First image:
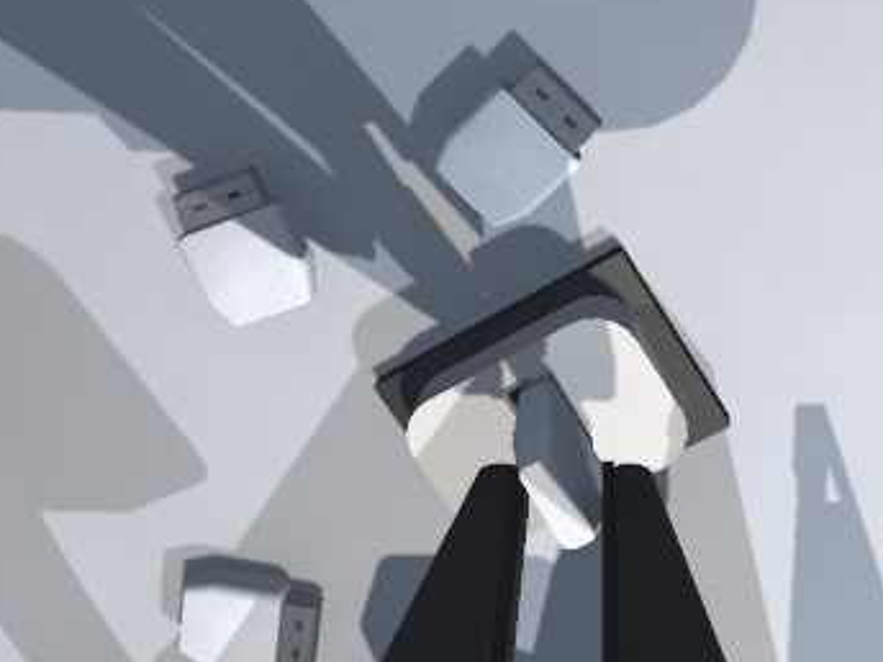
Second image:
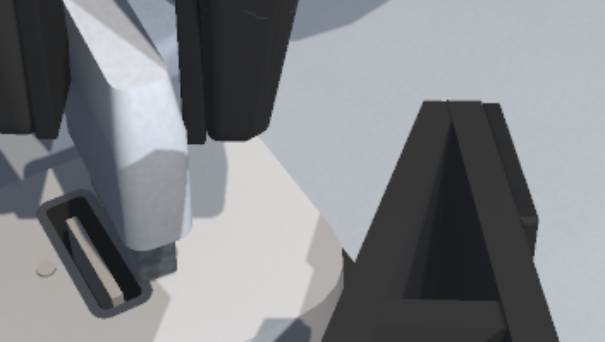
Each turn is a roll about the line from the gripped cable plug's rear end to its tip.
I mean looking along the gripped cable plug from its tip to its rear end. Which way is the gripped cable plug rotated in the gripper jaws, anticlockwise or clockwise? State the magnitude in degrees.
28 deg clockwise
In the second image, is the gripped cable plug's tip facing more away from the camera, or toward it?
away
